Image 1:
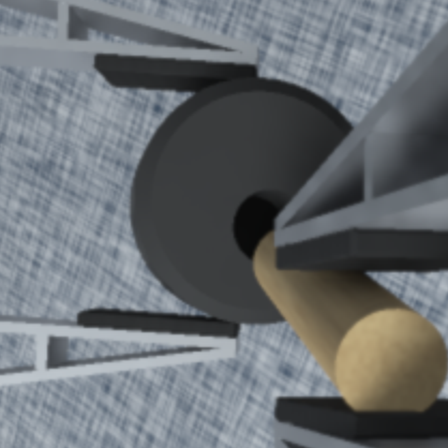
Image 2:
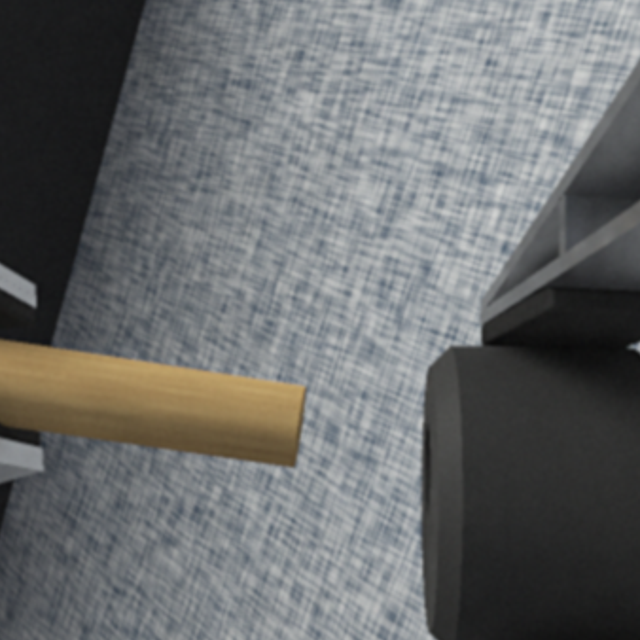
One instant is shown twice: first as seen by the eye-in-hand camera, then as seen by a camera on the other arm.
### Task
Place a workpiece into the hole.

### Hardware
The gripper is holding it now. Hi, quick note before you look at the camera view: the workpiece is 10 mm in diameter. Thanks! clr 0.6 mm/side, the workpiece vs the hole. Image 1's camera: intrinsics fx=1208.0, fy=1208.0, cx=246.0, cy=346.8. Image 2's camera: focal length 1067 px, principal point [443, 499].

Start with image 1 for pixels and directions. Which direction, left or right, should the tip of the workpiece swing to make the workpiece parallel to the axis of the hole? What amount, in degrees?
Left, 1°

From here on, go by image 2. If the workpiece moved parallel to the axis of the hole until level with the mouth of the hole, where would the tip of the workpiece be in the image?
[427, 427]

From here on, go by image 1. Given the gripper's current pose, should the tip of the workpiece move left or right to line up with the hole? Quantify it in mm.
0 mm

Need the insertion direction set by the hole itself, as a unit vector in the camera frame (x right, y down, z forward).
[-0.13, -0.07, 0.99]

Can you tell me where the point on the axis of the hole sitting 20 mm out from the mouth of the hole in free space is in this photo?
[293, 223]

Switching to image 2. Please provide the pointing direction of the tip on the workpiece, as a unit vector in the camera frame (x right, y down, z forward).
[0.99, 0.14, 0.08]

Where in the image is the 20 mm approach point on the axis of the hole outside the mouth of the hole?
[260, 469]

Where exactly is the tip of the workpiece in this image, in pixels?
[300, 427]

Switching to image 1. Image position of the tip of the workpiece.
[290, 263]

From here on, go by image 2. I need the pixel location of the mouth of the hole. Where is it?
[427, 469]

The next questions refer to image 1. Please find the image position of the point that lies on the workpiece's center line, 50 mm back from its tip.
[367, 340]

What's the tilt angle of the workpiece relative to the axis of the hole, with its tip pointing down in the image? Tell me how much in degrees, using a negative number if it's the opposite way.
-8

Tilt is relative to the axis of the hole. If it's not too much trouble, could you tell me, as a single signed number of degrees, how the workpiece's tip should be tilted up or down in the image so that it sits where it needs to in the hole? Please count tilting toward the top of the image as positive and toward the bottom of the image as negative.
-8°

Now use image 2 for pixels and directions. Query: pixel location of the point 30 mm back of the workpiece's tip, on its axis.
[47, 389]

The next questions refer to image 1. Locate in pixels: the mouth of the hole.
[270, 227]

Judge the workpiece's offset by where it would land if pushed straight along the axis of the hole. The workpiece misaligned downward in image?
Yes

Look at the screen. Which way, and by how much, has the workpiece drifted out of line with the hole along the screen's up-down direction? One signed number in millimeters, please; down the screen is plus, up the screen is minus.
+5 mm

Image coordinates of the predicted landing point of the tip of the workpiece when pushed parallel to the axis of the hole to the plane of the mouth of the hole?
[273, 262]
